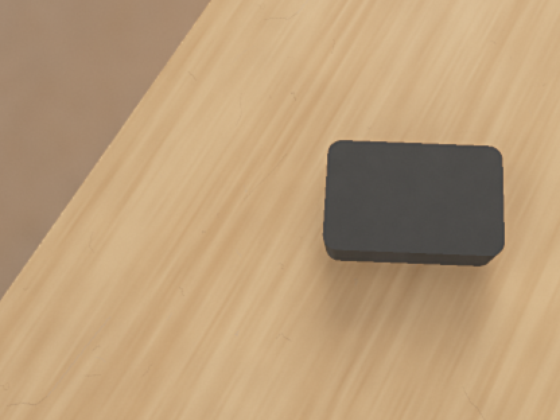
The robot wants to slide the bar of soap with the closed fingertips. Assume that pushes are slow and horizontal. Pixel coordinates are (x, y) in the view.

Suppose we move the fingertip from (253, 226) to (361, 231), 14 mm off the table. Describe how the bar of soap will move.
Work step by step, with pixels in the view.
In the view, it goes mostly right.
The center of mass is at (411, 204).
The push's line passes below the center of mass.
Pushing right, below the center of mass, turns it counterclockwise.
Answer: It slides, and turns counterclockwise by about 10° (seen from above).
